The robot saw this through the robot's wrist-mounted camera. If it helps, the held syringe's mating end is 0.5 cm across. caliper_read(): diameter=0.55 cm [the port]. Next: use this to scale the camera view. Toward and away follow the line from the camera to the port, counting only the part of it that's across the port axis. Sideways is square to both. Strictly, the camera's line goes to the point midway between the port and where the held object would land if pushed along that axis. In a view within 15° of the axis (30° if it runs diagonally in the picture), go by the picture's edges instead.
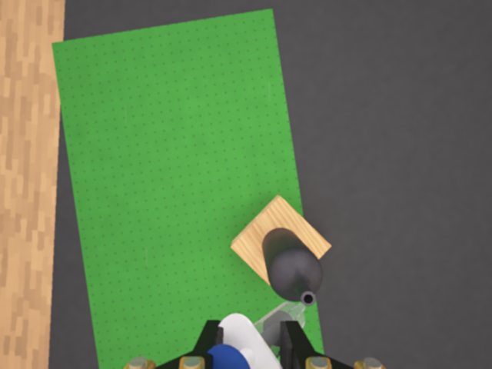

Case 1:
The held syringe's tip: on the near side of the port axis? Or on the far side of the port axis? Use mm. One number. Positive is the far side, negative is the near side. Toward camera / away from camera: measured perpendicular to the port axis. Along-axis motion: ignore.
0.9
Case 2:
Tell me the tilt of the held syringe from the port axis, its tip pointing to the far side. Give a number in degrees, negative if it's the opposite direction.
20
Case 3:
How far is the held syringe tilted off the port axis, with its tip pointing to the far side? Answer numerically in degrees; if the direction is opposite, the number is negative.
20
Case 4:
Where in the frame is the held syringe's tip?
x=301, y=306
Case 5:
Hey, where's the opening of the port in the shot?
x=308, y=299
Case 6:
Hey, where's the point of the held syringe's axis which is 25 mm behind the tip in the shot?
x=287, y=320
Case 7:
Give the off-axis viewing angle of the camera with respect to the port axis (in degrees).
25
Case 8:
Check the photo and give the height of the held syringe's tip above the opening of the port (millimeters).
3.1
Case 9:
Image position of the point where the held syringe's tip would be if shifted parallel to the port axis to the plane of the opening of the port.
x=300, y=304
